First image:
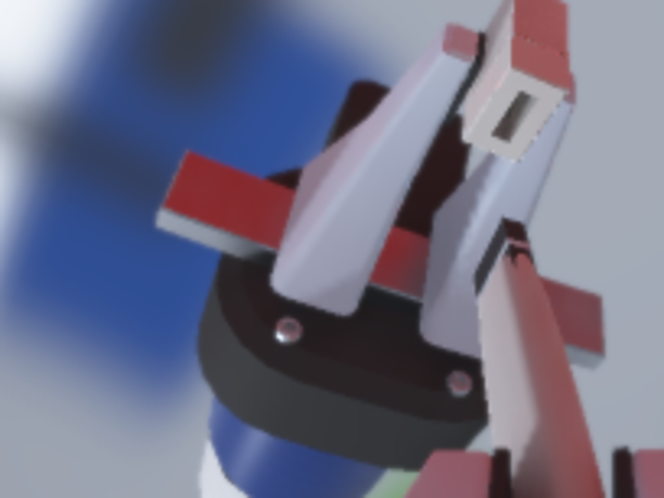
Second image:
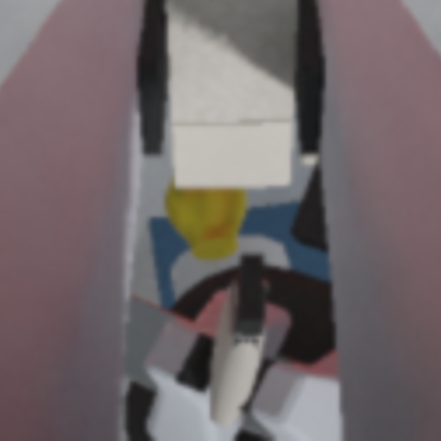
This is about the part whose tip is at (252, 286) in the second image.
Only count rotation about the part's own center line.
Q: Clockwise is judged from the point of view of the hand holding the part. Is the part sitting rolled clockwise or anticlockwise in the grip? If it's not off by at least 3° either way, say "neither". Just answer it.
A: clockwise
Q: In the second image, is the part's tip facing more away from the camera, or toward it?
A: toward
